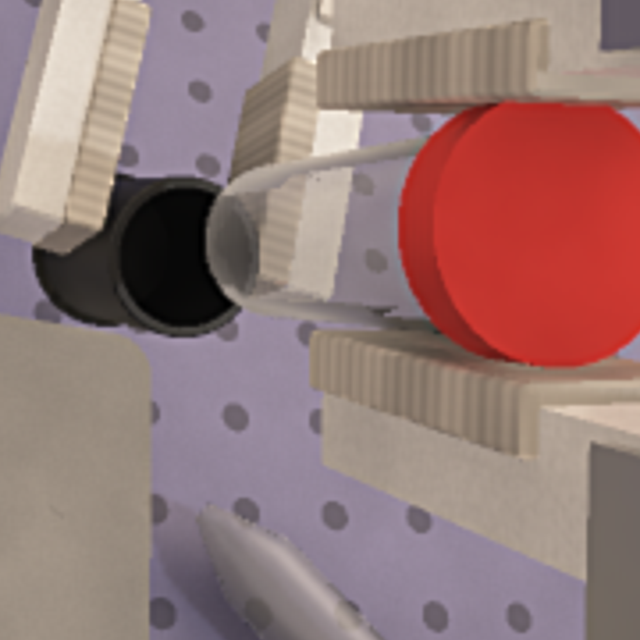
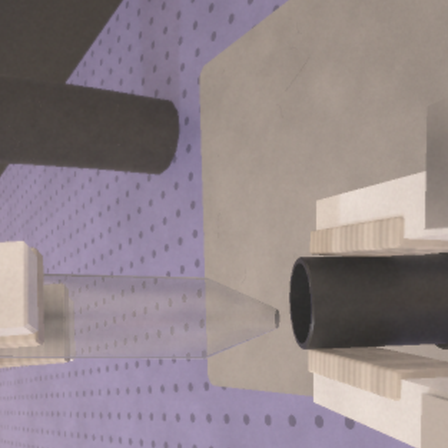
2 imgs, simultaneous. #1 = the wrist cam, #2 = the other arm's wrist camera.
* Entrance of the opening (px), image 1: x=186, y=257
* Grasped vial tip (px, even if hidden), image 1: x=231, y=243
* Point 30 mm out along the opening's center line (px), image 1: x=270, y=265
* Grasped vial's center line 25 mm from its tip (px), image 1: x=300, y=240
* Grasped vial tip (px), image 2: x=277, y=318
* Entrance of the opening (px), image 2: x=299, y=303
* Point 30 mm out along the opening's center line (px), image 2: x=180, y=306
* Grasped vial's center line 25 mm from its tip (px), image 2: x=175, y=317
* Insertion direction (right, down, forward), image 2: [0.99, -0.03, 0.12]
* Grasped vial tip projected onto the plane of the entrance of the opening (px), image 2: x=303, y=317
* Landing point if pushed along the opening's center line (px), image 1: x=213, y=241
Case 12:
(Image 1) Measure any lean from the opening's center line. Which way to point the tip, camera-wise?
Toward the camera.
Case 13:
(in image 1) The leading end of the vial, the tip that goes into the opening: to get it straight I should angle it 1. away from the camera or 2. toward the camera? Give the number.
2
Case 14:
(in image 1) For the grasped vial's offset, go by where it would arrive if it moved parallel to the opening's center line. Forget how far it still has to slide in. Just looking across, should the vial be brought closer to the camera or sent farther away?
closer
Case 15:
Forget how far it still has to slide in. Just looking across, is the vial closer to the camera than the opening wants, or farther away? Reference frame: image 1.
farther away
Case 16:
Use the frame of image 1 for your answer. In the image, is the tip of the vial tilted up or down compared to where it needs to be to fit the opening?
down
